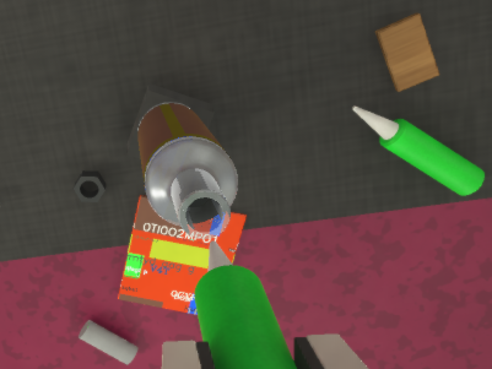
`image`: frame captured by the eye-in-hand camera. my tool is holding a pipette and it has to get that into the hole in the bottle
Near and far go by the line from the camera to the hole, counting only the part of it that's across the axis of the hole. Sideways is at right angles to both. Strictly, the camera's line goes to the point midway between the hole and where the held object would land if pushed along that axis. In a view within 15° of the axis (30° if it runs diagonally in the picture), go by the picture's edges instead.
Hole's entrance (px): [204, 215]
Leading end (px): [213, 244]
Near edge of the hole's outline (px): [197, 198]
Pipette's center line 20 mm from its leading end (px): [228, 294]
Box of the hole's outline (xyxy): [185, 197, 223, 232]
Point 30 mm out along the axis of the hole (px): [226, 267]
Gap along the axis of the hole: 9 mm
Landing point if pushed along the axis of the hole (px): [207, 230]
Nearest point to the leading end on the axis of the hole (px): [209, 228]
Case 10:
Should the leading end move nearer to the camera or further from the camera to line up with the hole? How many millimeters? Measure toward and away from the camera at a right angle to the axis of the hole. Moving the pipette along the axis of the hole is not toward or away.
4 mm nearer
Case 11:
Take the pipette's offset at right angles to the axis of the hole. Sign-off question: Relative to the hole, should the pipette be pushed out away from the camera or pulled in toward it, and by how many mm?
In toward the camera, 4 mm
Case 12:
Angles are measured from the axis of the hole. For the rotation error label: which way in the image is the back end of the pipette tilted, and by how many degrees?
Left, 2.7°
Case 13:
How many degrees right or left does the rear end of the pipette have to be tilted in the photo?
2.7° right.
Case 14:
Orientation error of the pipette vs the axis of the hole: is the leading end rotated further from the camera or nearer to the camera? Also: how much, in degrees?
6.3° nearer
